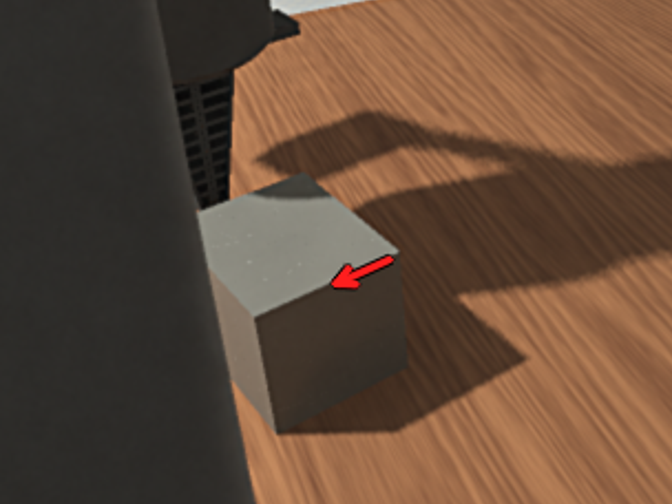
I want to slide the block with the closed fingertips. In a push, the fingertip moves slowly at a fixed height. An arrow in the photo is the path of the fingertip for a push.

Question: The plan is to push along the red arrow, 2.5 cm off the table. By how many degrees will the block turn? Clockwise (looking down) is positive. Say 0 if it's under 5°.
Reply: 0

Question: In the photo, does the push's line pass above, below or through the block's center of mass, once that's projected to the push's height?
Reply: Through it

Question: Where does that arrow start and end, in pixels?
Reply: From [389, 259] to [336, 283]
